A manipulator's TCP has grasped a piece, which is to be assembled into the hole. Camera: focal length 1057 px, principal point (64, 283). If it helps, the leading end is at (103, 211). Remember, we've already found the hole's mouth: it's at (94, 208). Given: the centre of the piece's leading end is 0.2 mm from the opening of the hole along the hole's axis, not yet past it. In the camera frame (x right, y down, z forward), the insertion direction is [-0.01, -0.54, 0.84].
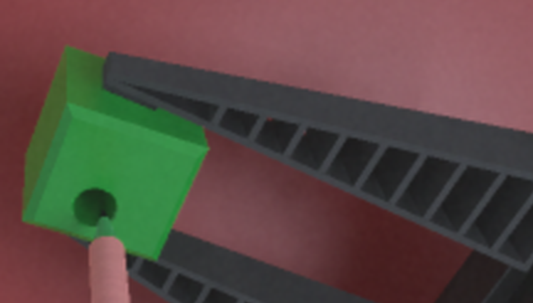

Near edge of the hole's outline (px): (93, 189)
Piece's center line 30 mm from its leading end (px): (109, 293)
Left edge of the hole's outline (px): (72, 210)
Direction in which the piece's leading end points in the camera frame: [-0.02, -0.65, 0.76]
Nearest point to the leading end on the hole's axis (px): (94, 209)
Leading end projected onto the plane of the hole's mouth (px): (103, 210)
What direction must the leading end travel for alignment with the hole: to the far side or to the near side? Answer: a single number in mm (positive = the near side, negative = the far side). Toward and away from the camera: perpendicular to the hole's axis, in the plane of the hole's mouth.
0.7
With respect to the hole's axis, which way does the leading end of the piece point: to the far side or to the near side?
Near side
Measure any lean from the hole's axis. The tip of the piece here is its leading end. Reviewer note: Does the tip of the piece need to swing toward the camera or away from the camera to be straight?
The tip needs to swing 8° away from the camera.
